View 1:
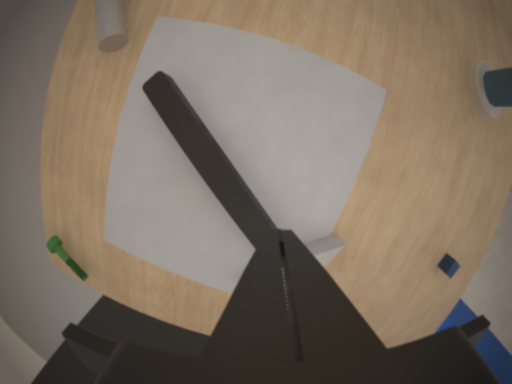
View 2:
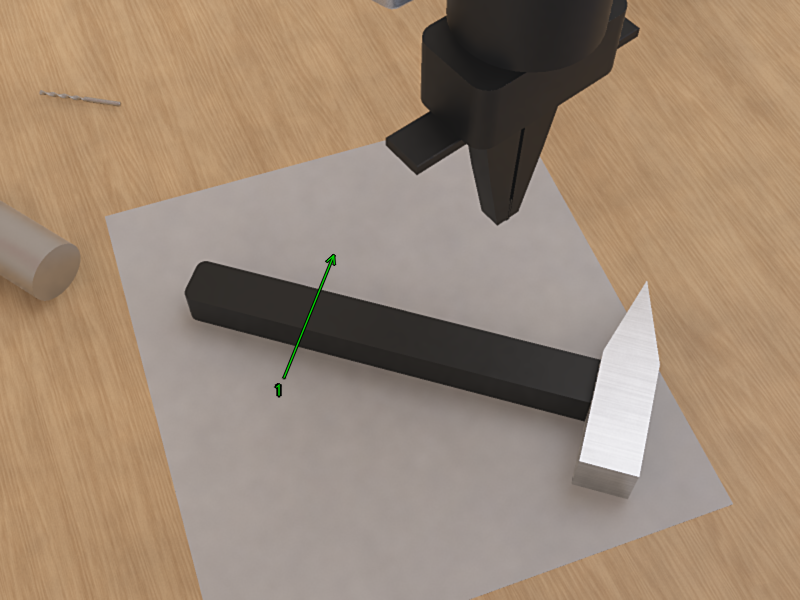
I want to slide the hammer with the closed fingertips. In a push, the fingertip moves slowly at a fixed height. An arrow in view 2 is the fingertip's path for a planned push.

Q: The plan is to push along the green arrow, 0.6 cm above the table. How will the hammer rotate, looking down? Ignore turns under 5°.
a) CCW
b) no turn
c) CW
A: c

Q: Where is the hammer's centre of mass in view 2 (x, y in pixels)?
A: (592, 393)
